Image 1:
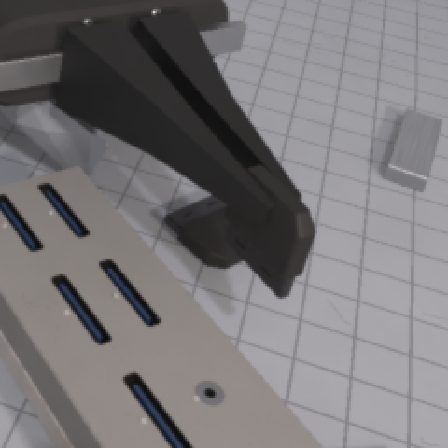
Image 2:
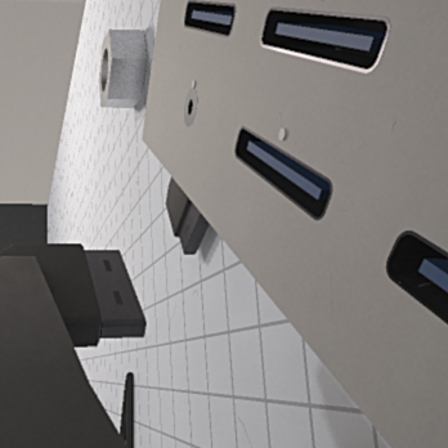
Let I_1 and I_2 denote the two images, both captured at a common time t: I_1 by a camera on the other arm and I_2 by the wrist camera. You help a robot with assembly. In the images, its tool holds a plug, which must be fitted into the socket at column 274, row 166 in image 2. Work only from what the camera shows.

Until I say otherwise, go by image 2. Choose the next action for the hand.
Move the plug 25.5 mm toward the top of the picture and 35.3 mm to the near side. Then slide it straight in.
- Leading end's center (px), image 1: (255, 265)
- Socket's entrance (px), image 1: (128, 291)
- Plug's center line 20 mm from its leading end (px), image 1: (268, 223)
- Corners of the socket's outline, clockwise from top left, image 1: (98, 263), (110, 259), (161, 322), (148, 326)
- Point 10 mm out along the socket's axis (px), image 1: (133, 271)
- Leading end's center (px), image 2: (130, 289)
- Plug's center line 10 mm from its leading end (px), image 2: (91, 289)
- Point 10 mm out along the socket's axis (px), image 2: (219, 165)
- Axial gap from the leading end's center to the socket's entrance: 16.9 mm
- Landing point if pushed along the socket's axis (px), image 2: (196, 289)
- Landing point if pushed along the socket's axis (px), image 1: (244, 299)
